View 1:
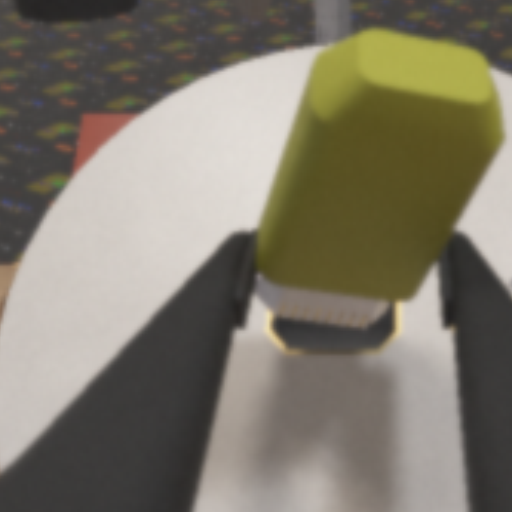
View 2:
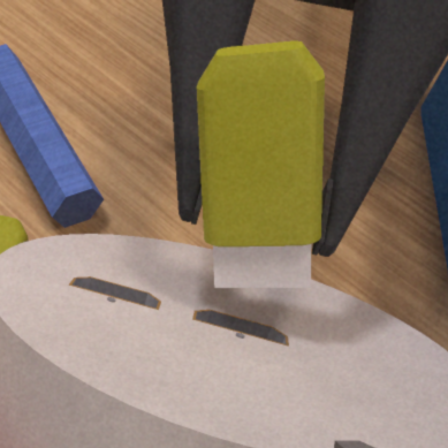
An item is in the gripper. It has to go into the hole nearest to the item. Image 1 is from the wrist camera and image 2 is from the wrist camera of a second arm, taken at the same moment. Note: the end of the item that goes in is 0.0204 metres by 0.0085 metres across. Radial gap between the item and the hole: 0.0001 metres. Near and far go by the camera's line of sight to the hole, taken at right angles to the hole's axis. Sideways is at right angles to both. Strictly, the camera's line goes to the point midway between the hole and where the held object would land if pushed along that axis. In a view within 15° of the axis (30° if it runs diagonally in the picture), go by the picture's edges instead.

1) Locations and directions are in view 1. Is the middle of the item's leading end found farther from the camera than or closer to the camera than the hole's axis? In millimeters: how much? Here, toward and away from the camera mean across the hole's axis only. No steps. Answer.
closer, 0.2 mm

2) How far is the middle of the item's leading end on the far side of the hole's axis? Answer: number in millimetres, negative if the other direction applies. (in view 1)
-0.2

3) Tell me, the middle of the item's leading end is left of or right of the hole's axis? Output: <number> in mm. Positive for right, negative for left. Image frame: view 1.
-1.6

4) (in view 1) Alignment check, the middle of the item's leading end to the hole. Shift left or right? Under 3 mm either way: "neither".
neither

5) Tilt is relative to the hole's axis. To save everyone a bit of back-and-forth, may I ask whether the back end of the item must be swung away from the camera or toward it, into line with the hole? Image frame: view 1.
Toward
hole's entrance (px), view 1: (333, 324)
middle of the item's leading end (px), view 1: (320, 298)
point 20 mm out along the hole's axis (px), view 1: (327, 274)
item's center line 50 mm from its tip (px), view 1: (420, 75)
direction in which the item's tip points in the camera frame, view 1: [-0.29, 0.63, 0.72]
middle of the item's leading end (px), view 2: (261, 279)
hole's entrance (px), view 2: (240, 325)
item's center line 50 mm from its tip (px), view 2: (259, 56)
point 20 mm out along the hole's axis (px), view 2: (265, 245)
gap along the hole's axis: 11.9 mm
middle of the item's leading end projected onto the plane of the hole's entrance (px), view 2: (247, 326)
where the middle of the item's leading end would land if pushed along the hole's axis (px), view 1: (324, 327)
